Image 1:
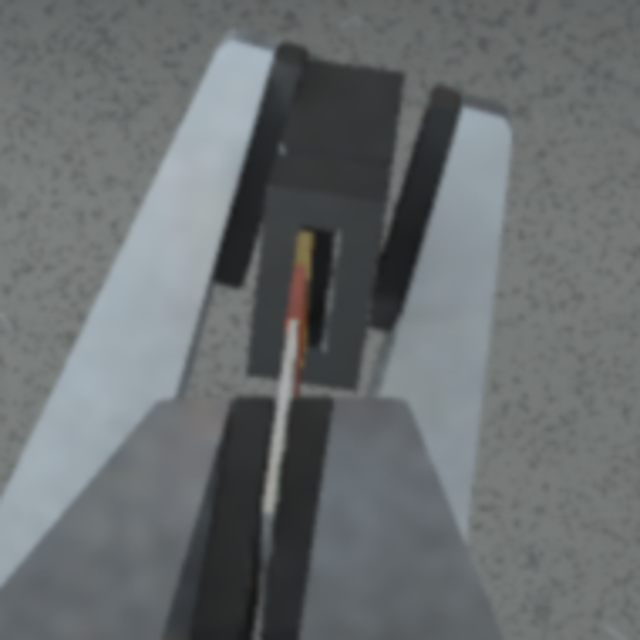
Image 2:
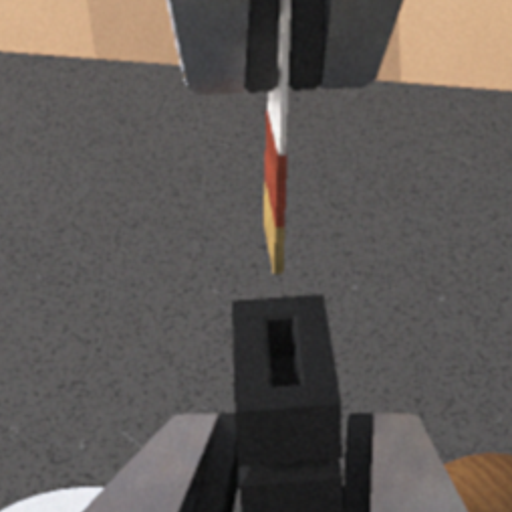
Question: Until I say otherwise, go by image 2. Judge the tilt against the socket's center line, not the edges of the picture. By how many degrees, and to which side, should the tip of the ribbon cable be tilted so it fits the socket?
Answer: 3° to the right
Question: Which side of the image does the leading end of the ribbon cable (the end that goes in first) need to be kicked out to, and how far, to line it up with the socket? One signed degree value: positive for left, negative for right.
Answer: -3°
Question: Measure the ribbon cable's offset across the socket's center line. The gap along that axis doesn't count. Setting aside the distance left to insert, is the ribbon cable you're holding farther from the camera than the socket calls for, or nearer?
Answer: Farther
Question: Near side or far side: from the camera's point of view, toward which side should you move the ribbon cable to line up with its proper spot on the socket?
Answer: Near side
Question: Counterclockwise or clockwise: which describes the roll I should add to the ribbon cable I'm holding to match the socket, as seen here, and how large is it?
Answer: Clockwise, 3°.
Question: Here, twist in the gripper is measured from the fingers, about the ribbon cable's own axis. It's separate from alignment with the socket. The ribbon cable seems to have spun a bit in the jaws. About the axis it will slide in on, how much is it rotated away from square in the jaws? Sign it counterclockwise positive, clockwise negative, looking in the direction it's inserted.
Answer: -4°
